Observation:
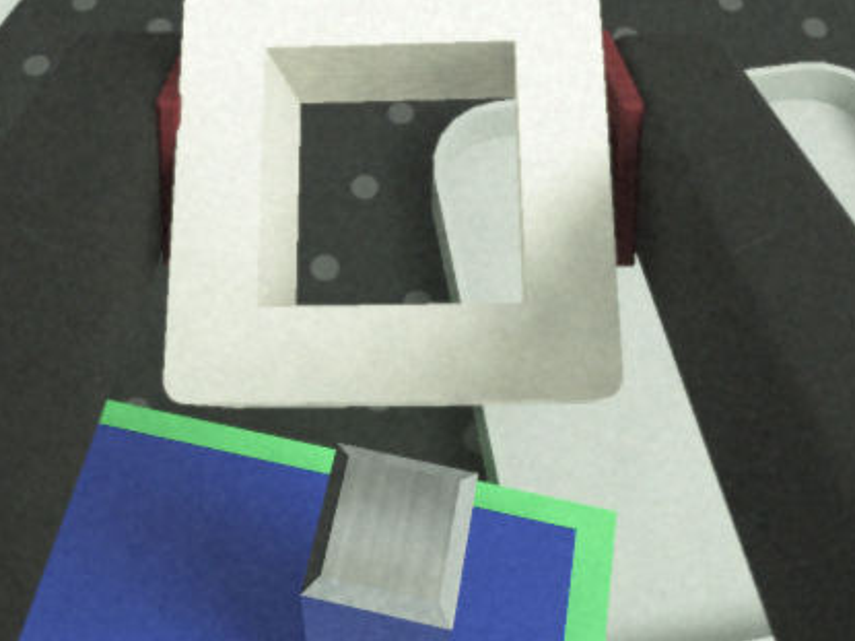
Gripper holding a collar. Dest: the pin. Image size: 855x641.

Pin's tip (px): [392, 526]
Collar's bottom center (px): [407, 208]
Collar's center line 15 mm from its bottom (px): [395, 182]
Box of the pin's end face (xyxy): [320, 456, 460, 602]
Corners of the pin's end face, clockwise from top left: [348, 456], [460, 480], [439, 602], [320, 575]
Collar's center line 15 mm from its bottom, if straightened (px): [411, 125]
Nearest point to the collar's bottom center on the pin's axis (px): [399, 384]
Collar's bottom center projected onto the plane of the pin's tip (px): [399, 372]
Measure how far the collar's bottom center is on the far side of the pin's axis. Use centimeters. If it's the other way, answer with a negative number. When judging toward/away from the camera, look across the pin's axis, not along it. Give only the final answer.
1.80
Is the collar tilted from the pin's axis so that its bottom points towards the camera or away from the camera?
Away
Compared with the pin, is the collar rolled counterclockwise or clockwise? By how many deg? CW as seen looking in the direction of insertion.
12° counterclockwise
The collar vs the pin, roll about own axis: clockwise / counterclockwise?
Counterclockwise
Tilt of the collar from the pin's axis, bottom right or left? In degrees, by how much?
5° right
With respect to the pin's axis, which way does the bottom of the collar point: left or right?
Right
